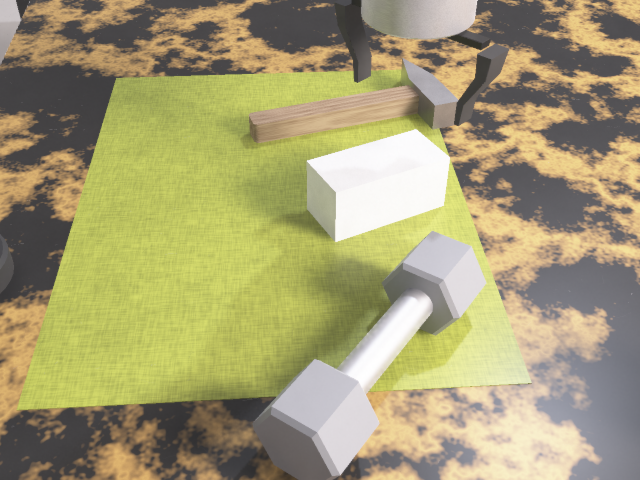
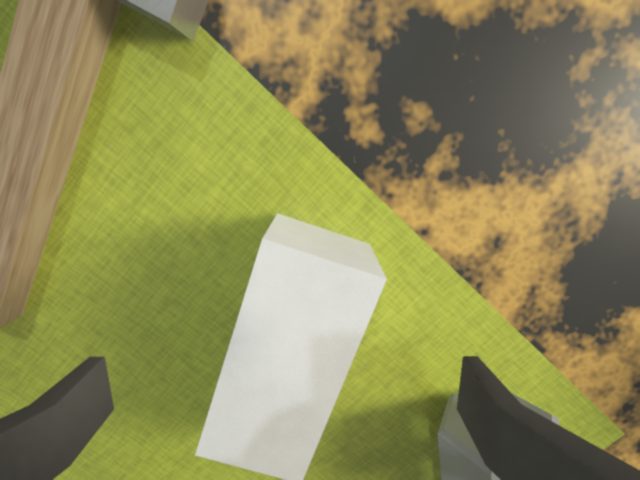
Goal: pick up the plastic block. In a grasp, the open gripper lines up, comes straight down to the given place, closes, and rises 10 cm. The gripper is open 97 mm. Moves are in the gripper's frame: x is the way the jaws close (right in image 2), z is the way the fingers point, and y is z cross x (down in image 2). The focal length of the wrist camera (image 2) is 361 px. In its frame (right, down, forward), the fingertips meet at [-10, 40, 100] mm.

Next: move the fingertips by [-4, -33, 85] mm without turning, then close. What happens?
A finger catches its edge, and pushes it aside.
